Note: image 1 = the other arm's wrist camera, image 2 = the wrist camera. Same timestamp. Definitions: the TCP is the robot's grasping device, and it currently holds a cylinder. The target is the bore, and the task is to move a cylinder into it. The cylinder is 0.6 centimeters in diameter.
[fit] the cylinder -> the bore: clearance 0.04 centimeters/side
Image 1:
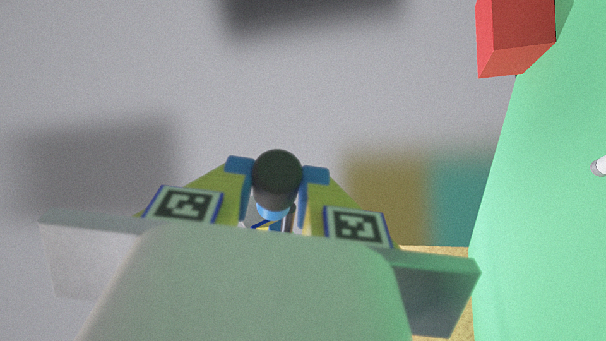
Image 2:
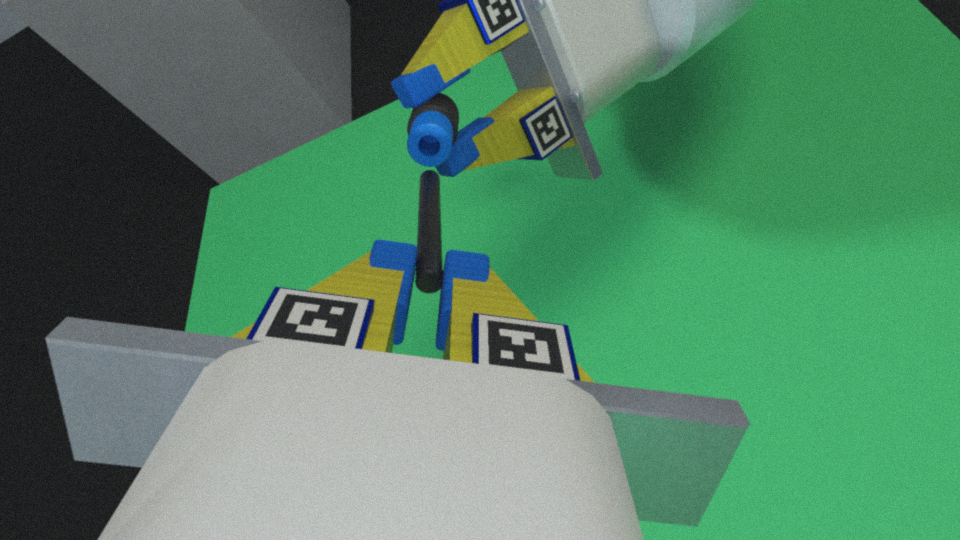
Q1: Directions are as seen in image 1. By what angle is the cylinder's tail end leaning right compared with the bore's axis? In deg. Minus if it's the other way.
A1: 2
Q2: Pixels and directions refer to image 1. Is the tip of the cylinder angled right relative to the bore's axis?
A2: no
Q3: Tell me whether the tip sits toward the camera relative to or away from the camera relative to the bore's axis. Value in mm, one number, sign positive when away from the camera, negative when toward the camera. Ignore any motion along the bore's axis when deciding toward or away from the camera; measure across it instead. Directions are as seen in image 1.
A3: 3.3
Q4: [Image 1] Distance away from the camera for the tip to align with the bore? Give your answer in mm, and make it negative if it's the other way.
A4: -3.3
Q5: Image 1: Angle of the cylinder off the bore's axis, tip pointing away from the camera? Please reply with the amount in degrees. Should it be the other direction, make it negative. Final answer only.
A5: 3
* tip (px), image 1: [289, 207]
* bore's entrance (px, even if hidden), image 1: [273, 205]
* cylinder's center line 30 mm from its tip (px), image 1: [286, 230]
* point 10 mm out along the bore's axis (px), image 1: [272, 213]
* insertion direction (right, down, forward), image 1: [0.11, -0.43, -0.90]
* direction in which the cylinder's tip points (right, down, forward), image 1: [0.08, -0.48, -0.88]
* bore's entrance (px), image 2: [429, 145]
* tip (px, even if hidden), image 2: [429, 178]
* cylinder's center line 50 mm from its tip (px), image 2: [429, 261]
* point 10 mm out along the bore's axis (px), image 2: [426, 156]
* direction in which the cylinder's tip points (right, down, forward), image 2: [-0.07, -0.50, 0.86]
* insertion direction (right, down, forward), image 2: [0.00, -0.49, 0.87]
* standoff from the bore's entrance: 7.7 mm
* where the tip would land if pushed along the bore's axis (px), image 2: [431, 169]
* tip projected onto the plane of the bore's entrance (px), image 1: [291, 200]
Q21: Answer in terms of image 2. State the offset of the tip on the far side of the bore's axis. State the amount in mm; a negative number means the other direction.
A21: 7.3
